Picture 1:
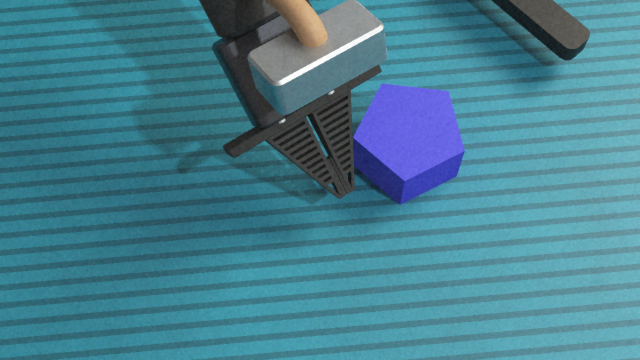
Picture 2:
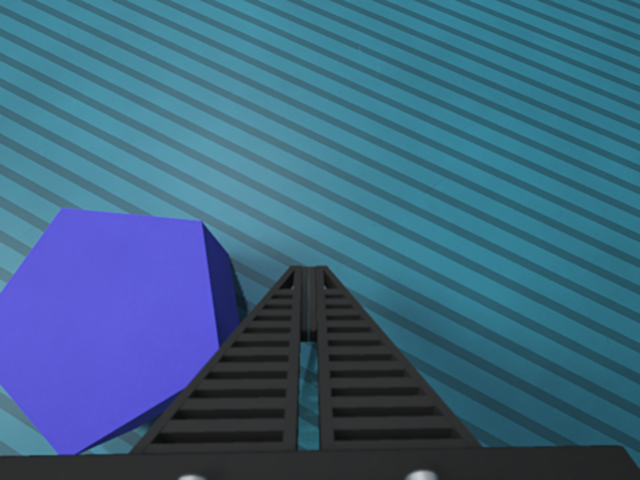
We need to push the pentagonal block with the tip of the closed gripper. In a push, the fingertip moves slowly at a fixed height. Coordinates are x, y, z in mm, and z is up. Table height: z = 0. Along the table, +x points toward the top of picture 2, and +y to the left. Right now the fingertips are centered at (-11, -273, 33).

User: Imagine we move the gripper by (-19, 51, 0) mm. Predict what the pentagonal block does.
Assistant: It slides, and turns clockwise by about 35° (seen from above).
